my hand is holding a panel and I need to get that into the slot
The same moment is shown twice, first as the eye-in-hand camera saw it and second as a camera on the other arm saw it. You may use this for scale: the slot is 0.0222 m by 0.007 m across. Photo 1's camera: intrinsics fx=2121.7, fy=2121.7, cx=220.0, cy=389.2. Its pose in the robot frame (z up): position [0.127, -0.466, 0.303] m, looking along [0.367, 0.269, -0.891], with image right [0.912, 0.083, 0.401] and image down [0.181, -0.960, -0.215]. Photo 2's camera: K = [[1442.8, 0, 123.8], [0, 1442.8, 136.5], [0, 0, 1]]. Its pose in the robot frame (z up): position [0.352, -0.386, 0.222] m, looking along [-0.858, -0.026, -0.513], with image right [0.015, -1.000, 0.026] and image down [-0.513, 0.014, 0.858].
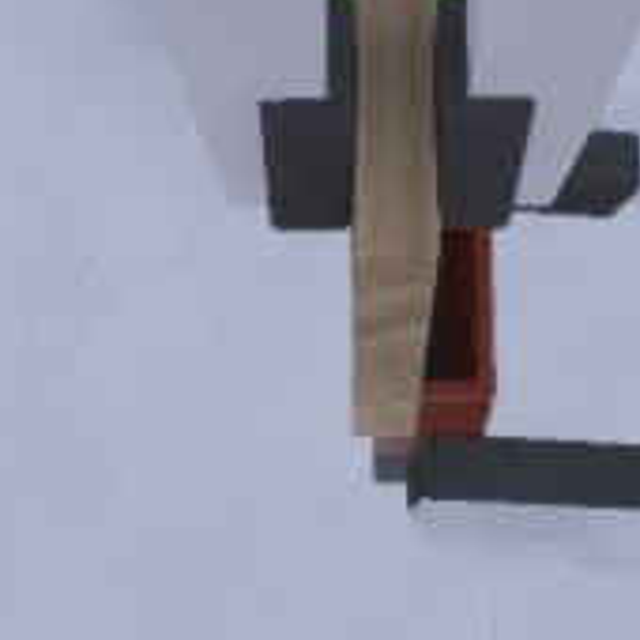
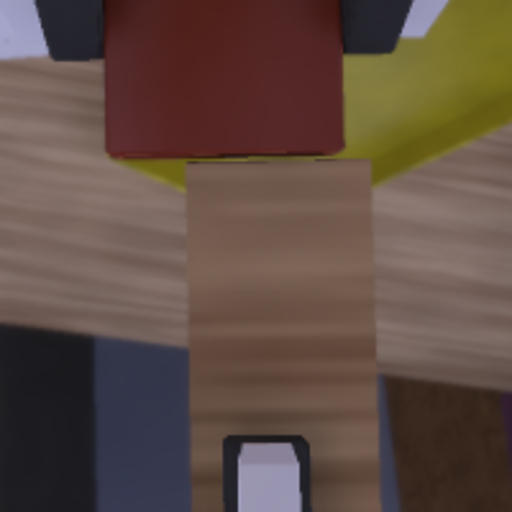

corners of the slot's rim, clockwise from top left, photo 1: (394, 147), (471, 147), (476, 379), (397, 379)
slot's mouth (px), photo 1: (435, 261)
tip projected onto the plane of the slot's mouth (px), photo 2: (276, 157)
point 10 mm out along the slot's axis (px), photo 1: (439, 223)
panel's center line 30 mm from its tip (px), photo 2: (282, 427)
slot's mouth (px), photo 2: (223, 156)
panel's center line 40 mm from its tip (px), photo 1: (392, 155)
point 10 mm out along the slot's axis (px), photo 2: (225, 246)
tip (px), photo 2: (276, 161)
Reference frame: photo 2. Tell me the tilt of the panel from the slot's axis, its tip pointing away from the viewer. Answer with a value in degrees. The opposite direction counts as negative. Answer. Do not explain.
0
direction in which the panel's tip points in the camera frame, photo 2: [-0.02, -1.00, 0.07]
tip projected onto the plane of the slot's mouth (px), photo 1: (382, 325)
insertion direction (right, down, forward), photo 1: [0.05, 0.27, 0.96]
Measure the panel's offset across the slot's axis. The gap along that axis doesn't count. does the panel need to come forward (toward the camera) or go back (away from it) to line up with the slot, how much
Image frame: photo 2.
forward, 5.1 mm
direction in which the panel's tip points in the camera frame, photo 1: [0.05, 0.27, 0.96]
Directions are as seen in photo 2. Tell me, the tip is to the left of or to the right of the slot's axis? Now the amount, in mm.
right, 5.9 mm
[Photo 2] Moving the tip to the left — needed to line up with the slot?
yes
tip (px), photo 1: (382, 324)
